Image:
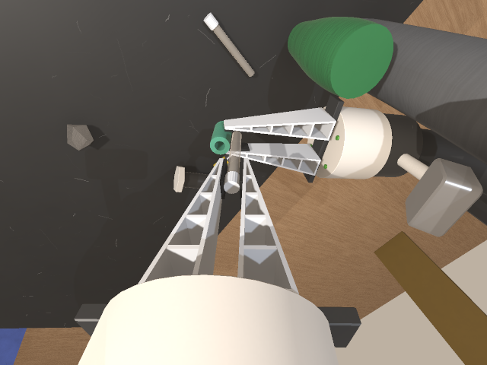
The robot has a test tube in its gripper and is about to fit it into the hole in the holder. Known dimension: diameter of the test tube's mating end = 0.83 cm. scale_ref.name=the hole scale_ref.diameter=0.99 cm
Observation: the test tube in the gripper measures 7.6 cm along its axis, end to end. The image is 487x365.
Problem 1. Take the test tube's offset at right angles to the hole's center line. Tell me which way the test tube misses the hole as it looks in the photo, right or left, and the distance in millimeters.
Right, 13.8 millimeters
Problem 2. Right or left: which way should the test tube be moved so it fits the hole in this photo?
left
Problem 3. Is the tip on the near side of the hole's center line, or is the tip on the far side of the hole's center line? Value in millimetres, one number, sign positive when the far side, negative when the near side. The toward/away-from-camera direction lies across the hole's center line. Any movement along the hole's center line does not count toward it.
-16.7
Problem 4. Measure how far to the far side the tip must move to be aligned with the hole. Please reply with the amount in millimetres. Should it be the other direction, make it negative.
16.7
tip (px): (237, 134)
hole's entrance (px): (219, 145)
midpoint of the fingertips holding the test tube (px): (234, 166)
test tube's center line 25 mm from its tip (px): (235, 148)
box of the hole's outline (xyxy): [214, 141, 225, 150]
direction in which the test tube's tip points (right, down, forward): [0.02, -0.60, 0.80]
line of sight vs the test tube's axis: 26 deg
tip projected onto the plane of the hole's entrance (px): (237, 132)
